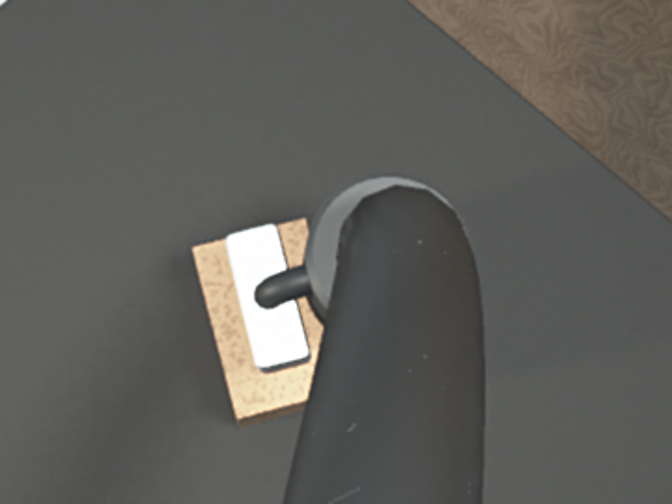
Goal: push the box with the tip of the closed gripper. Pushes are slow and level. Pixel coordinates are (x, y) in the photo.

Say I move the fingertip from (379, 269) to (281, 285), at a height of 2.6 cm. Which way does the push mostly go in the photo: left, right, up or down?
left

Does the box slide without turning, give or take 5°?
No
